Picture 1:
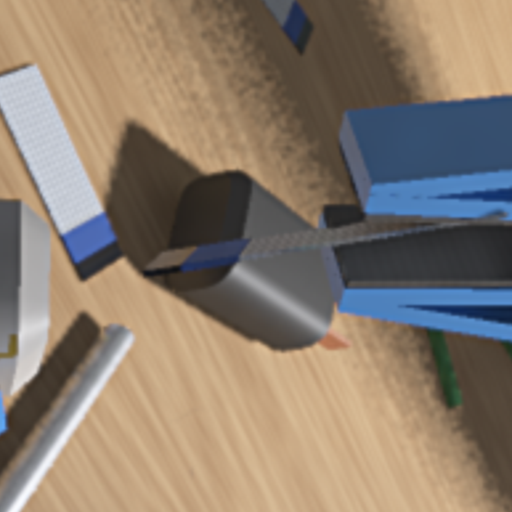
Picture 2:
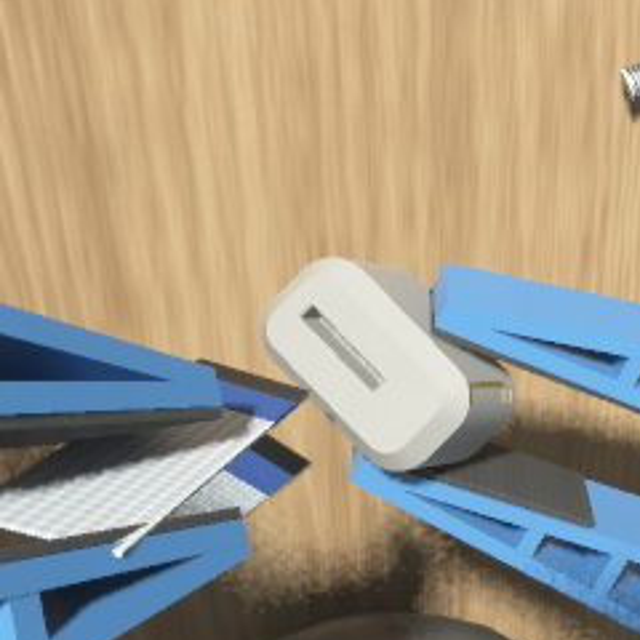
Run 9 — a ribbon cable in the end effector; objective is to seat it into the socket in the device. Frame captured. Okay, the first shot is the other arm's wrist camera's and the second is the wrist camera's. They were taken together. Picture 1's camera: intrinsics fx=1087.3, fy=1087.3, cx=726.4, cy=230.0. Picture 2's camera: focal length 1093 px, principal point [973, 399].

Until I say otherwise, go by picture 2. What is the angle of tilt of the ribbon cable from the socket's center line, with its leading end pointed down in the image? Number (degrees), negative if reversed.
-18.8
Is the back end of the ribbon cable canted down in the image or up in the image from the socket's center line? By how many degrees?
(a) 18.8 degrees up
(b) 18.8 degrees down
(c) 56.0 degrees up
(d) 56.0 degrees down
b
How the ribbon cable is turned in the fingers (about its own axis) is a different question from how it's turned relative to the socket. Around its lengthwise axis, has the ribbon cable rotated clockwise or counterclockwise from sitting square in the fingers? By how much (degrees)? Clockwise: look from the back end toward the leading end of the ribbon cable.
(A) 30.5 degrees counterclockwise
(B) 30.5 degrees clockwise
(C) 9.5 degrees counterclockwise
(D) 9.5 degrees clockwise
B
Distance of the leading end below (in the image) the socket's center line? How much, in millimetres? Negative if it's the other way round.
4
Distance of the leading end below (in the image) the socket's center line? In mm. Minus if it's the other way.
4
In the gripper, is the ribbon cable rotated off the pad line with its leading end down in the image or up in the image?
Up
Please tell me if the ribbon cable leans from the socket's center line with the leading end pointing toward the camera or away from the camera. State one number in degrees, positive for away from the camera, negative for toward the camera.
11.5
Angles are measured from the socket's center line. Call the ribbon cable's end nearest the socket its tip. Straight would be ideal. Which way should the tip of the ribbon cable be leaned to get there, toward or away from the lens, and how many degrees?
Toward the lens, 11.5°
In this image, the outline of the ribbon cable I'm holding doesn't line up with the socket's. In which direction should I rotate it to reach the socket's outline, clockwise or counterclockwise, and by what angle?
Clockwise, 23.8°.
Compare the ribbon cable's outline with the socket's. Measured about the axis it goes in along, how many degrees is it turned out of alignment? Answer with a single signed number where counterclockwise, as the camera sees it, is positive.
+23.8 degrees
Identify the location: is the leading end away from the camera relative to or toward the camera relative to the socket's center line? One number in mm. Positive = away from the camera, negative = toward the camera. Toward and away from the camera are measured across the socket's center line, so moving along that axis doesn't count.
4
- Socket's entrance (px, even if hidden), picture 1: [41, 309]
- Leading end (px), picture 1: [153, 264]
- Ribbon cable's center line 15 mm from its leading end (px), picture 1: [290, 242]
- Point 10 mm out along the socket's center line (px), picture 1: [144, 308]
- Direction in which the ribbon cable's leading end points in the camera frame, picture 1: [-0.95, 0.17, -0.27]
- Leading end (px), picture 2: [255, 377]
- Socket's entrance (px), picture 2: [341, 348]
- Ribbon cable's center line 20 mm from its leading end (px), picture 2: [166, 442]
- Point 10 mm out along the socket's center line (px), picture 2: [290, 347]
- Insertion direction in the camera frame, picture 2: [0.03, -0.02, 1.00]
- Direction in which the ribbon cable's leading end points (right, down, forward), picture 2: [-0.16, -0.35, 0.92]
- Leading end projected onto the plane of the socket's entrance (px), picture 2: [313, 377]
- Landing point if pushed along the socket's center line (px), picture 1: [41, 263]
